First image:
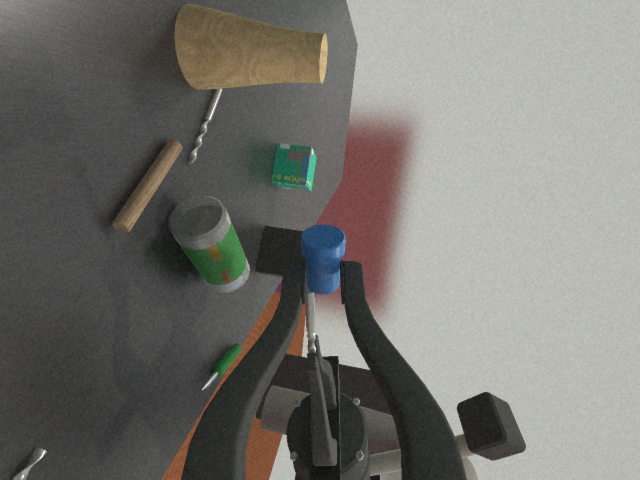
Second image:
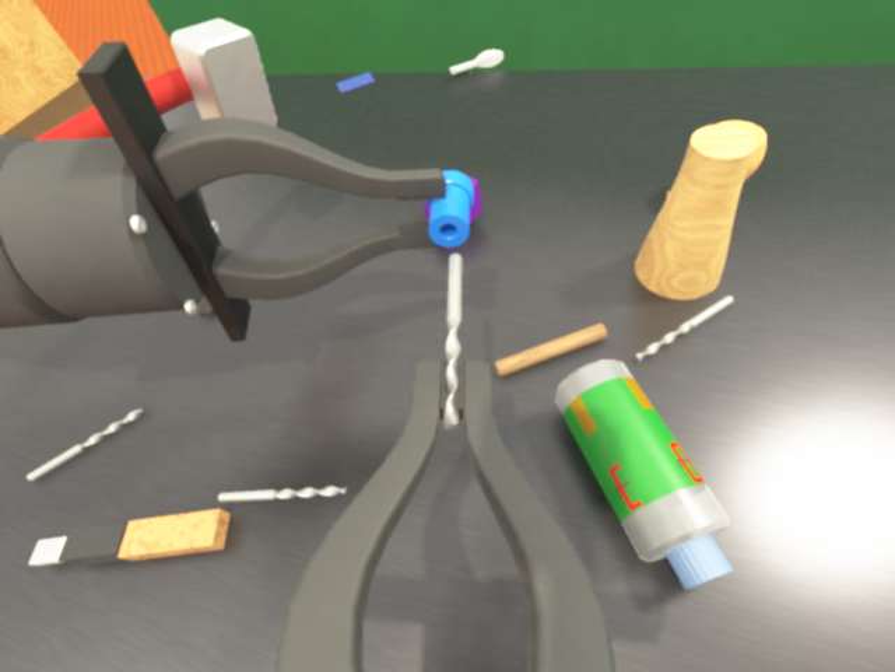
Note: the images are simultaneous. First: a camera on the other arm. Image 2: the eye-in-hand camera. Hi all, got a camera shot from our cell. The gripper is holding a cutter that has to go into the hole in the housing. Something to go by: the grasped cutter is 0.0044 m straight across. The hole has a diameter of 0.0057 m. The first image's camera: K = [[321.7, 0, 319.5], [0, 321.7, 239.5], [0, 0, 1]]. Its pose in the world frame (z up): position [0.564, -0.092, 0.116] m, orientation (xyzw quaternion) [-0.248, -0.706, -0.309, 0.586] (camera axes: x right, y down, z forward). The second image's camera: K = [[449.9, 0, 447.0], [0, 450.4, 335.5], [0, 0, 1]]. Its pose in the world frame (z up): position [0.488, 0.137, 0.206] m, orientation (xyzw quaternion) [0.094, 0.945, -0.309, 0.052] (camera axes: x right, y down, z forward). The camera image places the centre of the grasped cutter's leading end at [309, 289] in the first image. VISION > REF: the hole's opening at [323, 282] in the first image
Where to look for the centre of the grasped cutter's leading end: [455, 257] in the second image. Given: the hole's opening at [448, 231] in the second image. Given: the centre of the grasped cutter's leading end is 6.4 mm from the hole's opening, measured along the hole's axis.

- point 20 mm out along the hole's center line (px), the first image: [322, 314]
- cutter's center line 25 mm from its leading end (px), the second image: [454, 313]
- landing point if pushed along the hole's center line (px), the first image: [309, 278]

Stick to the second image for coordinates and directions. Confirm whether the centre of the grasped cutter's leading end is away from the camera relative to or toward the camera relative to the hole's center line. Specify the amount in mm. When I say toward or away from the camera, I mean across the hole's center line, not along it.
6 mm away

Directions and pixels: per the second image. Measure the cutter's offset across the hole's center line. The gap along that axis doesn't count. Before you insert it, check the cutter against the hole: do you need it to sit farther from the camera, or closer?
Closer

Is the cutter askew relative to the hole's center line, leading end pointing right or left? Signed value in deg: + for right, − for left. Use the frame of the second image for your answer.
0
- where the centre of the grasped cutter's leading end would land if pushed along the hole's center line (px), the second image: [456, 245]
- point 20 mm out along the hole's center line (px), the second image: [446, 272]
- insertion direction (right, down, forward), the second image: [0.04, -0.79, 0.62]

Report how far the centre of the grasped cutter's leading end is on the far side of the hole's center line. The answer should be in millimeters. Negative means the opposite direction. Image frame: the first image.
3

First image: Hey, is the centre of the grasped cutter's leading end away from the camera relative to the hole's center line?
yes
